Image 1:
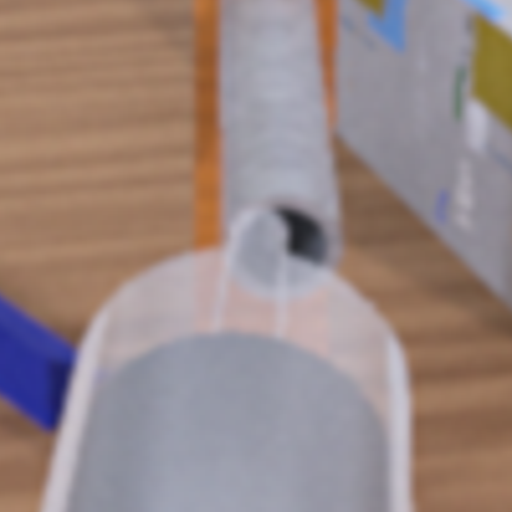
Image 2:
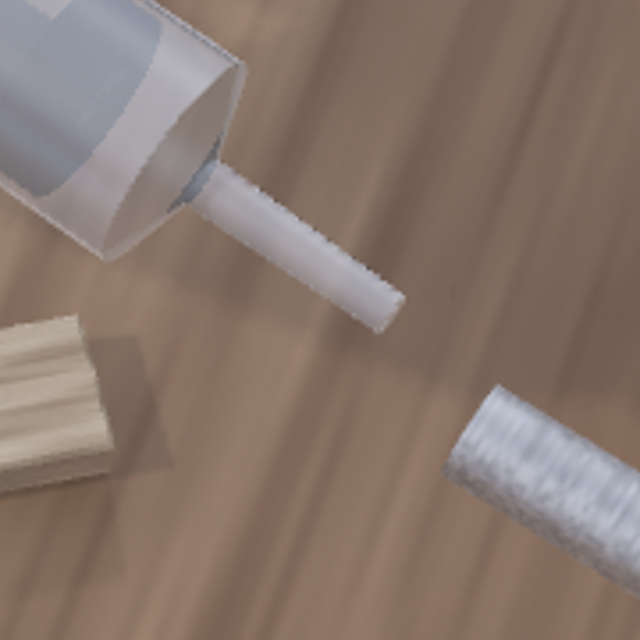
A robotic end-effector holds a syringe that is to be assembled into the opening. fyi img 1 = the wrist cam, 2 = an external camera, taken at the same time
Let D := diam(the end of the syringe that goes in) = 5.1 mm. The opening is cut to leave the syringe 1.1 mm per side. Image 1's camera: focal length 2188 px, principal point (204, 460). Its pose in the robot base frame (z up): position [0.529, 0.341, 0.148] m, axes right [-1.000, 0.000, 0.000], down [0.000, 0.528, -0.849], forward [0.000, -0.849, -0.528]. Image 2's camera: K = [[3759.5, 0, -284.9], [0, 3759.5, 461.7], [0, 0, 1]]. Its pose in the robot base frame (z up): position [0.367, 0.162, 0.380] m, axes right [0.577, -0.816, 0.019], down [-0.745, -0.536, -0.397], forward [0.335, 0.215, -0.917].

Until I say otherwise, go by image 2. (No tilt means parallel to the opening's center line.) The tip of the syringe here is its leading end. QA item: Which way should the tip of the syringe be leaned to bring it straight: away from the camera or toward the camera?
The tip should be leaned 2.2° away from the camera.
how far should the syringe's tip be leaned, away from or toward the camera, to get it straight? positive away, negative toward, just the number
+2.2°
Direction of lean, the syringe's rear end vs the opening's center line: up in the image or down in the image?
Up
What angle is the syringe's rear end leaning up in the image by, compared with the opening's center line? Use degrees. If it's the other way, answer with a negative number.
+3.2
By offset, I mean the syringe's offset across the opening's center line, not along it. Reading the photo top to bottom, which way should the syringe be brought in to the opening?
Toward the bottom
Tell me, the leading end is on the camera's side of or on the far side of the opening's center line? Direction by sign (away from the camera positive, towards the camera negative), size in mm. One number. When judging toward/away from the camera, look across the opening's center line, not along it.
-4.9
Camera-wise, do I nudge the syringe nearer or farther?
farther
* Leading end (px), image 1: (258, 232)
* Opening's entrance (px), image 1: (283, 248)
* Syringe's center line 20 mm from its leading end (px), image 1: (244, 365)
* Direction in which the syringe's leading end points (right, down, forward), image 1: [0.07, -0.53, 0.84]
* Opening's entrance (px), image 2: (469, 429)
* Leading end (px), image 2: (392, 315)
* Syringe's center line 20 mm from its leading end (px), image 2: (212, 189)
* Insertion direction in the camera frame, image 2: [0.82, 0.54, -0.22]
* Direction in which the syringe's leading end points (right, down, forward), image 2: [0.78, 0.58, -0.24]
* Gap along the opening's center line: 11.0 mm
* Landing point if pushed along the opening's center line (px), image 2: (497, 380)
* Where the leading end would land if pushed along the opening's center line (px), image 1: (255, 172)
